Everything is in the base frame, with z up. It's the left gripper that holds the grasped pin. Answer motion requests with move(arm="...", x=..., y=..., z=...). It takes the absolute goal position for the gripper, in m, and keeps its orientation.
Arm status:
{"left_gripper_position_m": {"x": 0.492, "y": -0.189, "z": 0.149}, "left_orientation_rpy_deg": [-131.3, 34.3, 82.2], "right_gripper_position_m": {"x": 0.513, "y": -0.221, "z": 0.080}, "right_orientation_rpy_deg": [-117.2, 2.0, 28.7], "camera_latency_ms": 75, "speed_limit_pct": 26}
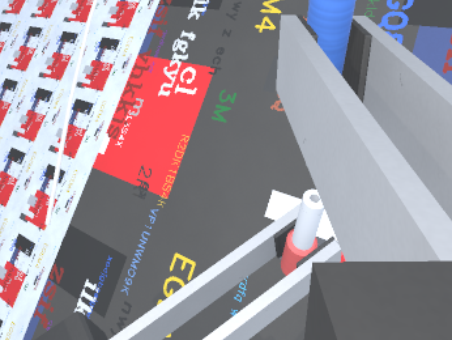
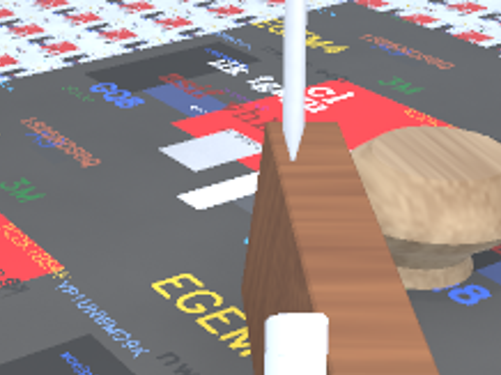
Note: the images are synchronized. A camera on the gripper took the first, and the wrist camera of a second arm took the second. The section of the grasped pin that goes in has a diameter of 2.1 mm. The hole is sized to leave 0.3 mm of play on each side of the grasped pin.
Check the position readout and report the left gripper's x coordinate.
0.492 m

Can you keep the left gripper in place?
move(arm="left", x=0.492, y=-0.189, z=0.149)

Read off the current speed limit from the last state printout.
26%
